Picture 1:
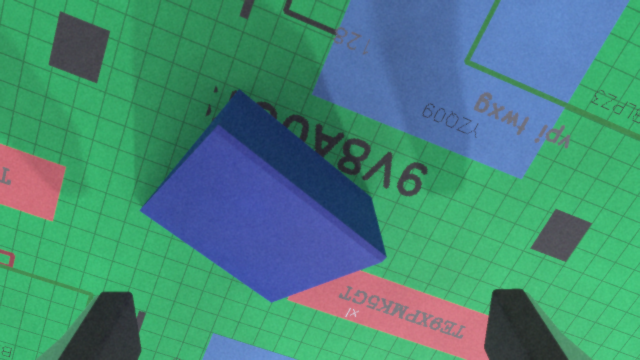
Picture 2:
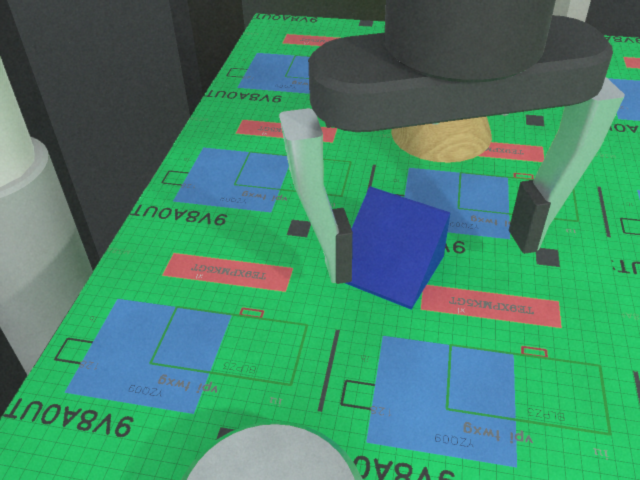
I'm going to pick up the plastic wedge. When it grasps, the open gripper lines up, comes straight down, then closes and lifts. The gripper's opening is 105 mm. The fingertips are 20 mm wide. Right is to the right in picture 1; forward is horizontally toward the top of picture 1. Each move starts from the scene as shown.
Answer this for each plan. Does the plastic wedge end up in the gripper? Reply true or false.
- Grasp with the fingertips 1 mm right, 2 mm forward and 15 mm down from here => false
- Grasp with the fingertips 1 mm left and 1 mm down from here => false
